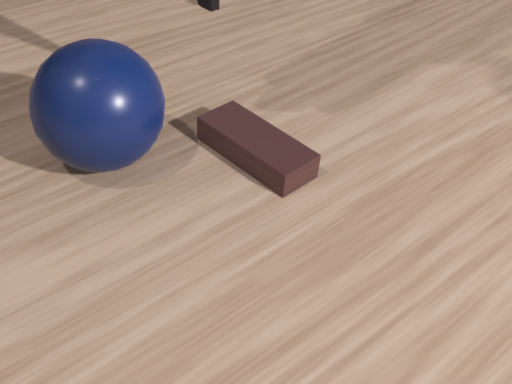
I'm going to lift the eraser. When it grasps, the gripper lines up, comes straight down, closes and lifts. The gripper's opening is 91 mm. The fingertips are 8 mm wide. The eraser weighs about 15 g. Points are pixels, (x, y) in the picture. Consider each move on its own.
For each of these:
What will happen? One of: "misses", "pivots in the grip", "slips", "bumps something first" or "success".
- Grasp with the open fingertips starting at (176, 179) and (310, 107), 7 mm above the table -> success
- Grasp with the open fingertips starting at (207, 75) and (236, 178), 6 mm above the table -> slips
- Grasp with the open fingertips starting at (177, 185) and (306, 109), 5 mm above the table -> success
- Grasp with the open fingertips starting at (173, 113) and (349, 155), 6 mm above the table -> slips
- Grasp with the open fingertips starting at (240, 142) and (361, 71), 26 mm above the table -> misses
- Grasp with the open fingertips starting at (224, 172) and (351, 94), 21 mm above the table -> misses
